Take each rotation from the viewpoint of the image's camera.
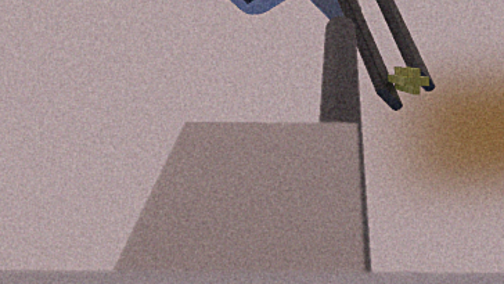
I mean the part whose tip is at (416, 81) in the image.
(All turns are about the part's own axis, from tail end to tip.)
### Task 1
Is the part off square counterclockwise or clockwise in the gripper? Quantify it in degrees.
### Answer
31 deg clockwise
